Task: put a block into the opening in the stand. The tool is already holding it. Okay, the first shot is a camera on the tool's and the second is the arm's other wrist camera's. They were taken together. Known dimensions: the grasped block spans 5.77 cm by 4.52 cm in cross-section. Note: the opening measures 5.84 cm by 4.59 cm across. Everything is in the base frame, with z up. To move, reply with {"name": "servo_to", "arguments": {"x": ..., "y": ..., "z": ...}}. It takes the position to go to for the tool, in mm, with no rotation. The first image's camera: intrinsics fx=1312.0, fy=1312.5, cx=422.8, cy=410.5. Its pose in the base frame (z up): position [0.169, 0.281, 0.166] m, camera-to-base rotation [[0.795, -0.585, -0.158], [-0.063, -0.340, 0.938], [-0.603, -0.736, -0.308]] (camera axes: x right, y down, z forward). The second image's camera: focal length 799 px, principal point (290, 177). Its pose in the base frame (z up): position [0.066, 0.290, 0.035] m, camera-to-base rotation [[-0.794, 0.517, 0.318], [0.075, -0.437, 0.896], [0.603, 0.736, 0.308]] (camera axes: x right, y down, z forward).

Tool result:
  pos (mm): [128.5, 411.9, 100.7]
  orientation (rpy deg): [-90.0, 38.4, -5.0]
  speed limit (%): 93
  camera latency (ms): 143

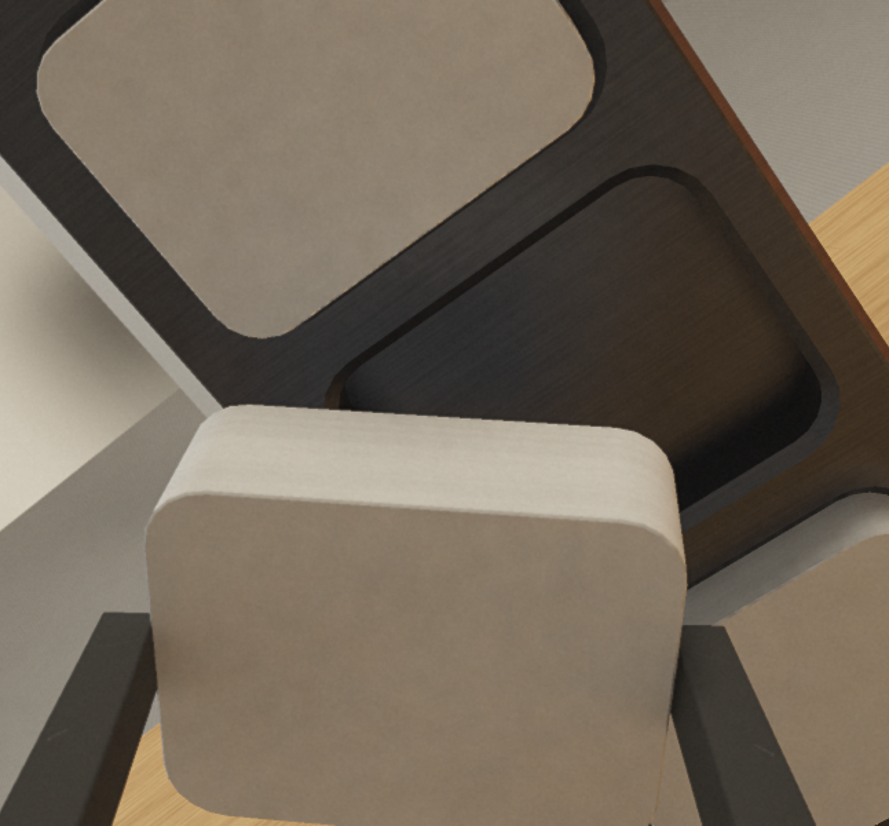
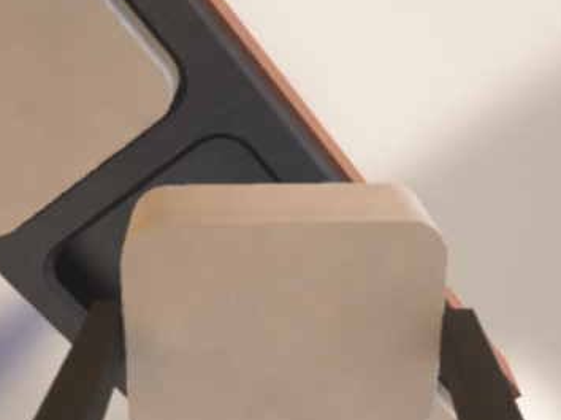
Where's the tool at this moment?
[128.5, 411.9, 100.7]
